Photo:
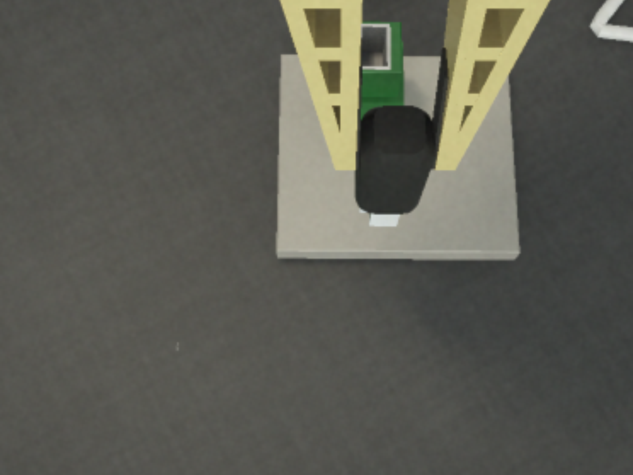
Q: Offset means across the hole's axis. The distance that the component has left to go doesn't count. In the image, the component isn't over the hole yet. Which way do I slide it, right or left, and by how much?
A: Left, 9 mm

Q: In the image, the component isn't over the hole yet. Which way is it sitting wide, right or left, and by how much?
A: Right, 9 mm

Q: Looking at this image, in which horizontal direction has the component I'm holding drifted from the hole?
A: To the right.

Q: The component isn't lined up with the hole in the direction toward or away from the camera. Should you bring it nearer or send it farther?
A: Farther
